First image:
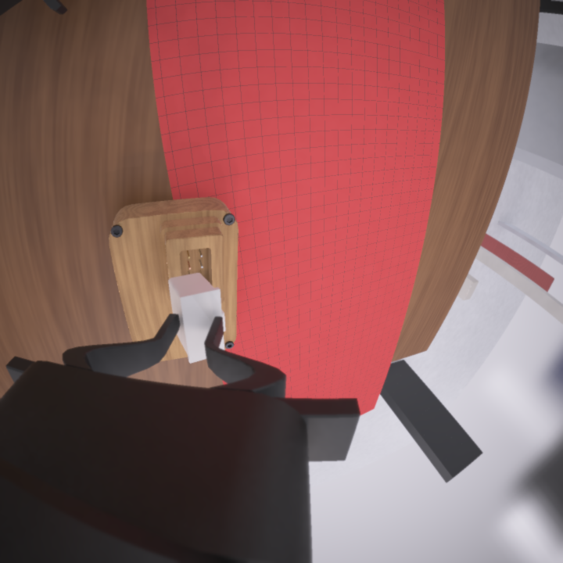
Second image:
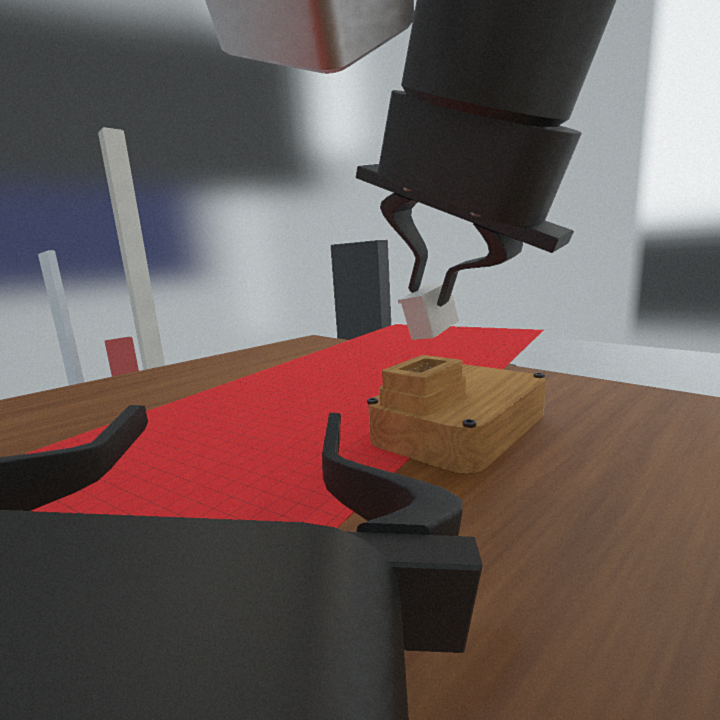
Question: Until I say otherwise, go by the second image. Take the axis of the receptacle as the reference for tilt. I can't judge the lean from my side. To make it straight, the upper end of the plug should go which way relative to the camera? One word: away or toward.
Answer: away
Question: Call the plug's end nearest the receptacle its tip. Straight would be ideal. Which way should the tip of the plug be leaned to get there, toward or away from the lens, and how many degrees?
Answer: Toward the lens, 3.9°
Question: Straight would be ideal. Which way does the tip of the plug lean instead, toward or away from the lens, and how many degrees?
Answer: Away from the lens, 3.9°
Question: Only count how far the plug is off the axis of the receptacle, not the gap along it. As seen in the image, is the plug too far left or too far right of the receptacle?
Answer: Too far right
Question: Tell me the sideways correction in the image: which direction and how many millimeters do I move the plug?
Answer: Left, 7.2 mm
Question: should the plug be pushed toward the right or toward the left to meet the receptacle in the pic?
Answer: toward the left
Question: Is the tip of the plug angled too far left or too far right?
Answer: Too far right
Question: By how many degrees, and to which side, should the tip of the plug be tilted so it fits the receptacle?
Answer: 13.6° to the left
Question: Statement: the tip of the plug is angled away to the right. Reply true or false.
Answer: true
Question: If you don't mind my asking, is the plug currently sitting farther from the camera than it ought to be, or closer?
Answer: closer
